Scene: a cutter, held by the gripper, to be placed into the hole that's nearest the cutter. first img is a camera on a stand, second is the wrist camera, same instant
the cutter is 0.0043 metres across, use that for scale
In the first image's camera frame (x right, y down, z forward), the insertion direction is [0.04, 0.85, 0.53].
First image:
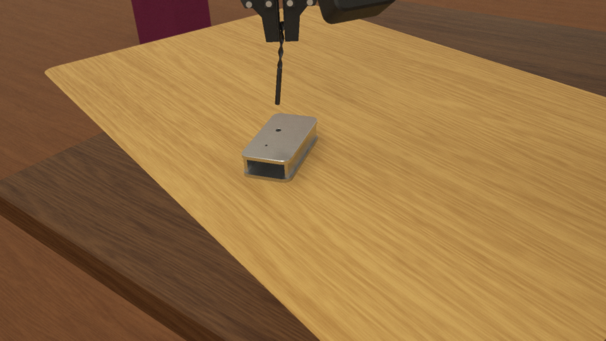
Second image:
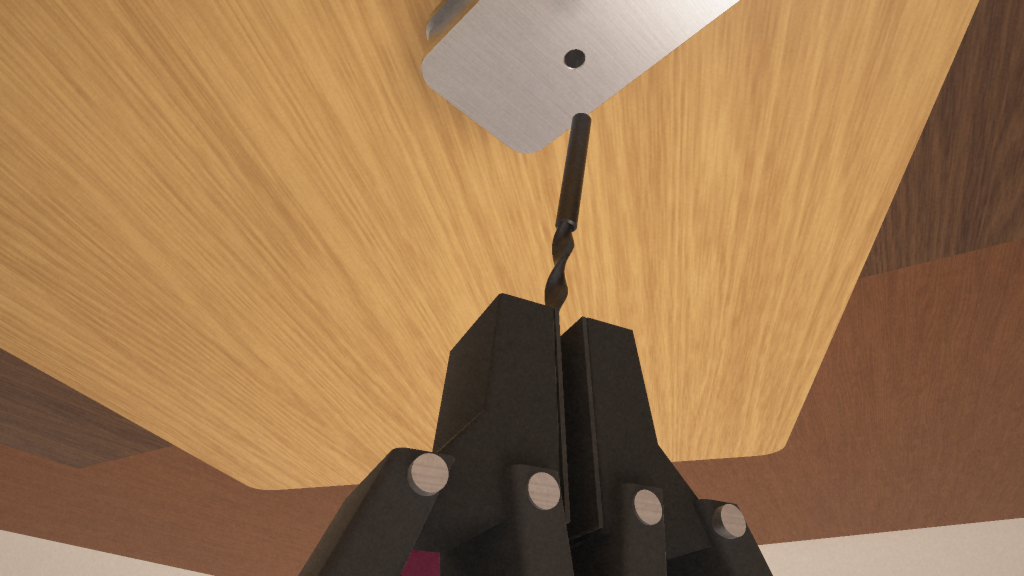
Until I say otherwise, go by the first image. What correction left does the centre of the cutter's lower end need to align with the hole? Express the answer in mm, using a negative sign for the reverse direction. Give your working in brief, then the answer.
Leading end at [277, 104], hole at [278, 130]
Gap along the axis ≈ 25.1 mm
Pushed straight in, it lands at [279, 130]
Its miss has a component of 0.9 px right
Scale that way ≈ 1.16 px/mm
Offset = 0.9 / 1.16 = 0.8 mm
Answer: 0.8
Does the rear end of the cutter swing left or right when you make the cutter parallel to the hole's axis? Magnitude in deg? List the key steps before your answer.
Leading end at [277, 104]
50 mm back along its center line: [281, 44]
If it were straight, that would be at [273, 46]
The difference has a component of 8.3 px right
At about 1.26 px/mm, that's 8.3 / 1.26 = 6.6 mm
Its rear end leans asin(6.6 / 50) = 8° that way, so its leading end points left
Answer: Left, 8°
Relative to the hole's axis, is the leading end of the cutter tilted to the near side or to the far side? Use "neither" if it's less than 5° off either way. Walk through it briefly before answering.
If it were straight, the cutter would be seen about 65° from end-on
It's seen about 72° from end-on
Its rear end leans 72 - 65 = 7° to the far side, so its leading end points to the near side
Answer: Near side
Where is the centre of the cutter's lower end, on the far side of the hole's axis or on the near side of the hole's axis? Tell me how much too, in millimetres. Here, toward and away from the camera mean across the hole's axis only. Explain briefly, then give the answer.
The first image: leading end at [277, 104], hole at [278, 130]
The second image: leading end at [581, 119], hole at [574, 59]
Let g be the gap along the axis, d the offset away from the first image's camera, and s the offset to the right in the first image
s ≈ 0.8 mm
In the first image it looks 21.5 mm out along the axis: 0.89 g + 0.46 d = 21.5
In the second image it looks 0.2 mm across the axis (right is positive): -0.52 d - 0.85 s = 0.2
Solving: g = 25.0 mm, d = -1.7 mm
Answer: Near side, 1.7 mm
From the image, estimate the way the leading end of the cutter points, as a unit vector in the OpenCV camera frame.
[-0.08, 0.91, 0.42]
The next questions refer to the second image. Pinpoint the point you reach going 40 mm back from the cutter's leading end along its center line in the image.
[560, 266]
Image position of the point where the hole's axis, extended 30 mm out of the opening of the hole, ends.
[583, 140]
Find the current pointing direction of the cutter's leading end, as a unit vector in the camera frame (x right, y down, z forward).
[0.16, -0.83, 0.53]
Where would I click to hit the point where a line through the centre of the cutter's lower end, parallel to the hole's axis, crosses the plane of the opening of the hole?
[574, 52]
